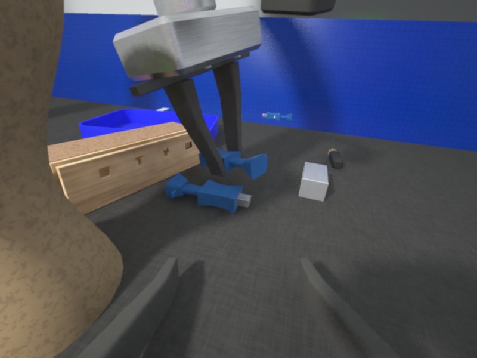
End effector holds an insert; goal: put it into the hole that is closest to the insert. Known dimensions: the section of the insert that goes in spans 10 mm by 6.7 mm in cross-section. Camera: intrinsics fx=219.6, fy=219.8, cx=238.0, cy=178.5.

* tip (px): (201, 155)
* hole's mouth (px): (188, 145)
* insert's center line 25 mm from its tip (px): (219, 158)
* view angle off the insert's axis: 44°
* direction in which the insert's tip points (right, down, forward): [-0.80, -0.19, 0.57]
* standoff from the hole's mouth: 25.5 mm
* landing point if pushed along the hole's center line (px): (183, 149)
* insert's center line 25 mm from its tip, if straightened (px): (220, 161)
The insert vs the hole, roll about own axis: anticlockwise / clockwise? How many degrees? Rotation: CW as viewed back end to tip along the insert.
Can't tell exactly from this view: somewhere between 18° clockwise and 21° anticlockwise. A closer look or another angle would help.
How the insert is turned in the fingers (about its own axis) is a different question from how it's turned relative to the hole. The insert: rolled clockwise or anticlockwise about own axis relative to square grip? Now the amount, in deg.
Hard to tell from this view: somewhere between 26° clockwise and 13° anticlockwise. I'd look again from closer, or from another side.
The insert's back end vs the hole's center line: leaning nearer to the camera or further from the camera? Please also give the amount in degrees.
8° nearer
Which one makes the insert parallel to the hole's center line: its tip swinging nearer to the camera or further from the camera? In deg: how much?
8° nearer
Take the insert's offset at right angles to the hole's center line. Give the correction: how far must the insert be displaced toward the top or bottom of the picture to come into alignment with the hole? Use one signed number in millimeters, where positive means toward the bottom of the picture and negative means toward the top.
-6.5 mm
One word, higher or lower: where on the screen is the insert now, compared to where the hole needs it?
lower
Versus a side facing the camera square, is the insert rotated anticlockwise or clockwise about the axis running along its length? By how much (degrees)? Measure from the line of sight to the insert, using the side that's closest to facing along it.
Hard to tell from this view: somewhere between 8° clockwise and 31° anticlockwise. A closer look or another angle would help.
